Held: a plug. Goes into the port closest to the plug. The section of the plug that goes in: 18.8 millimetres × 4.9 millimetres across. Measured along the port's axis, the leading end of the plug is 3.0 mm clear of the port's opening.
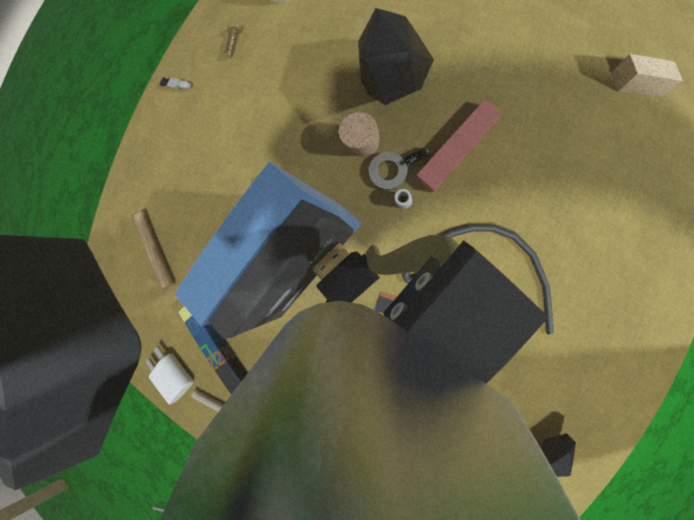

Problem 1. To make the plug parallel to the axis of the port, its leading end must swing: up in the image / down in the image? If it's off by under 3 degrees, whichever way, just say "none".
down
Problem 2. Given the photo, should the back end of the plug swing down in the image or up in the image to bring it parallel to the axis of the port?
up
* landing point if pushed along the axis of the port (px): [321, 251]
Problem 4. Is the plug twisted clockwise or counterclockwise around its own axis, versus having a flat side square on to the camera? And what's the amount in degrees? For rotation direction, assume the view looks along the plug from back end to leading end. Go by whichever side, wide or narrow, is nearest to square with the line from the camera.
counterclockwise, 18 degrees
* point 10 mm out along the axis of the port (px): [336, 266]
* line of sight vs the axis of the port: 77 degrees
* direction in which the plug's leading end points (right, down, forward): [-0.65, -0.75, 0.14]
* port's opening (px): [320, 252]
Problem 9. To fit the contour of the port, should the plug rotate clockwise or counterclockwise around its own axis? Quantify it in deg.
clockwise, 5 degrees
